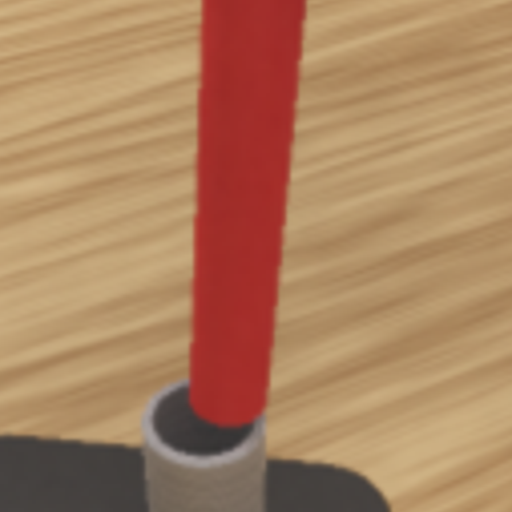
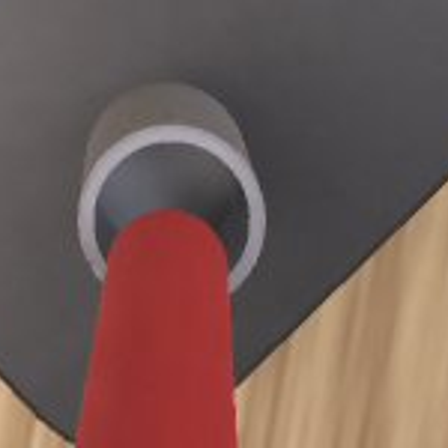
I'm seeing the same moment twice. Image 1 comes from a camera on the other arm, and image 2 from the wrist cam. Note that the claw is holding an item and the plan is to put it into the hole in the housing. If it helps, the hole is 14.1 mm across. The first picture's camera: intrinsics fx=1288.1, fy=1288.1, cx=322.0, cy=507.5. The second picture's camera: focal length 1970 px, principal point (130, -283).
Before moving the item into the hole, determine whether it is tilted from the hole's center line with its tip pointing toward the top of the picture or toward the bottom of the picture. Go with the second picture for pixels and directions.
up
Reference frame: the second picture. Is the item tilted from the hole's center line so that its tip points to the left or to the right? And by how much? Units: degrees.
right, 2°
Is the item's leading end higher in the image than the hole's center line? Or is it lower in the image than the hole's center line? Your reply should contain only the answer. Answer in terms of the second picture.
lower
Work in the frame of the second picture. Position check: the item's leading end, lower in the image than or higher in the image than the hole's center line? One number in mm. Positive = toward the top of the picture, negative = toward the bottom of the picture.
-3.9
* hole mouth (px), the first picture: (204, 418)
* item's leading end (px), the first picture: (228, 397)
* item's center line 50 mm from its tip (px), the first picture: (250, 64)
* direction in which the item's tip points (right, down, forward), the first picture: [-0.10, 0.64, 0.76]
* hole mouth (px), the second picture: (171, 220)
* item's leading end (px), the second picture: (167, 269)
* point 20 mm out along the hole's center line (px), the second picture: (177, 270)
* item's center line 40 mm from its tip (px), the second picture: (157, 425)
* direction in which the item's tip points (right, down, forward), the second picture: [0.04, 0.01, 1.00]
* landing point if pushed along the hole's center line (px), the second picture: (166, 264)
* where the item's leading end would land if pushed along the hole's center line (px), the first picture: (228, 407)
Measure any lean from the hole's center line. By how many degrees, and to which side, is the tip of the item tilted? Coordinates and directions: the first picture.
3° to the left
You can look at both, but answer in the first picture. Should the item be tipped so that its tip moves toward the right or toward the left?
Its tip should move toward the right.
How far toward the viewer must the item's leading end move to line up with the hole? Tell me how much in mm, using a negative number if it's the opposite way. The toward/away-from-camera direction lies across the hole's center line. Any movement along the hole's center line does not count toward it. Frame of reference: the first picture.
2.1
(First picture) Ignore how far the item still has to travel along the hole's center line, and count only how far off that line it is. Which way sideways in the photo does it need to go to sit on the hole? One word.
left
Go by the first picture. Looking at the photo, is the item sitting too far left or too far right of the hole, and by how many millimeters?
Too far right, 3.4 mm
